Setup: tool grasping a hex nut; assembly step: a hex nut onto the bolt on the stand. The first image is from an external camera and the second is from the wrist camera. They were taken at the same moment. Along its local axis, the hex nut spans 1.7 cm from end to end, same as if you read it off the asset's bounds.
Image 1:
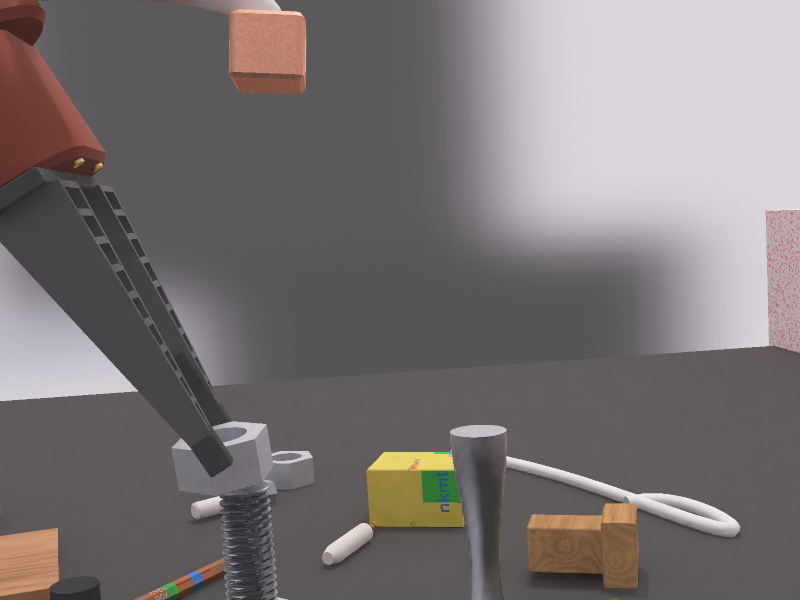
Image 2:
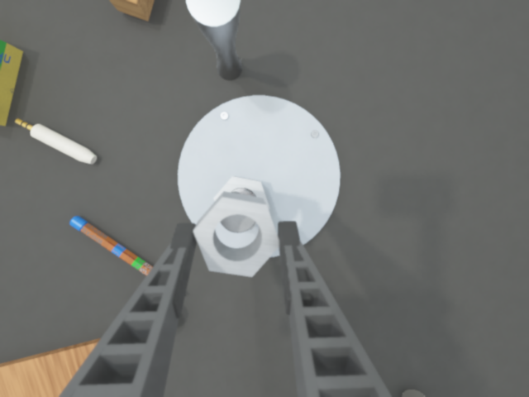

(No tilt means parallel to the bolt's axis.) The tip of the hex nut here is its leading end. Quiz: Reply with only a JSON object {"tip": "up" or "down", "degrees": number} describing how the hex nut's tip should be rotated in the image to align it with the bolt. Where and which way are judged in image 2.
{"tip": "down", "degrees": 5}
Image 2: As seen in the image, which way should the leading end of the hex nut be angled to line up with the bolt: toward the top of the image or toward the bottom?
bottom
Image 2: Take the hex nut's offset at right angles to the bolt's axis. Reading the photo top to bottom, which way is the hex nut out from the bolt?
Toward the bottom
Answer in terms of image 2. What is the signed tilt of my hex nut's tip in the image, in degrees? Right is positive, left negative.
-4°
